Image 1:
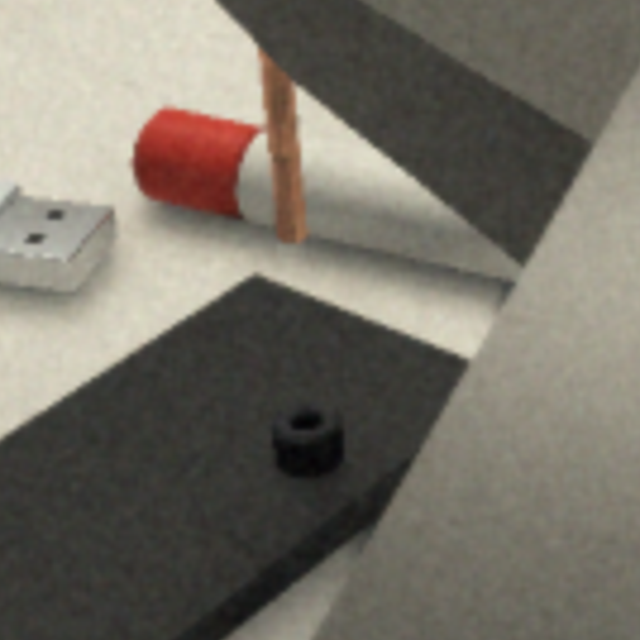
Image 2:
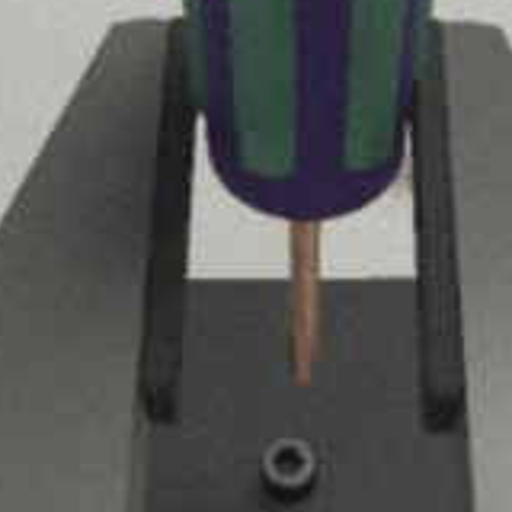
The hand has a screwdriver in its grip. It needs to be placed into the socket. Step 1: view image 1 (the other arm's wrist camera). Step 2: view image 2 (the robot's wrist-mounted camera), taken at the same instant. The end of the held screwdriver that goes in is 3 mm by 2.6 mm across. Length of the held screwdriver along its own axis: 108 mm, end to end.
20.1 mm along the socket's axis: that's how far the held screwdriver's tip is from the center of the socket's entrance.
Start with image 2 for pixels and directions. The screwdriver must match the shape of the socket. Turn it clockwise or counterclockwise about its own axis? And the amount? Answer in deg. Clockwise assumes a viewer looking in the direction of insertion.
Can't tell exactly from this view: somewhere between 21 deg clockwise and 11 deg counterclockwise. I'd look again from closer, or from another side.
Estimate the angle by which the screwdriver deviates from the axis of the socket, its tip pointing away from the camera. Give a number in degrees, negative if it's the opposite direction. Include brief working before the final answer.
If it were straight, the screwdriver would be seen about 28° from end-on
It's seen about 28° from end-on
Its upper end leans 28 - 28 = 0°
=> 0
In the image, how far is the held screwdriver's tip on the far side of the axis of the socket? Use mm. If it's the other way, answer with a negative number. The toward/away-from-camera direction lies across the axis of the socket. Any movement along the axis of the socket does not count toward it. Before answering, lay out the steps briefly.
Image 2: tip at [303, 371], socket at [288, 460]
Image 1: tip at [292, 237], socket at [306, 419]
Let g be the gap along the axis, d the offset away from image 2's camera, and s the offset to the right in image 2
s ≈ 1.7 mm
In image 2 it looks 9.5 mm out along the axis: 0.41 g + 0.91 d - 0.01 s = 9.5
In image 1 it looks 17.6 mm out along the axis: 0.82 g + 0.42 d + 0.4 s = 17.6
Solving: g = 19.9 mm, d = 1.5 mm
=> 1.5
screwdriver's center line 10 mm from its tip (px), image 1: [284, 148]
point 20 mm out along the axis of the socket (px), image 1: [290, 250]
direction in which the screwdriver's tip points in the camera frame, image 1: [-0.02, 0.88, 0.48]
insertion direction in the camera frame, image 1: [-0.02, 0.88, 0.48]
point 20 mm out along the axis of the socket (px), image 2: [287, 382]
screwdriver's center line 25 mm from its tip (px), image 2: [304, 247]
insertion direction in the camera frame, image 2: [0.06, 0.64, 0.77]
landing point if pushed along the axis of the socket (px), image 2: [302, 450]
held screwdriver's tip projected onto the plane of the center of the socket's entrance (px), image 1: [308, 407]
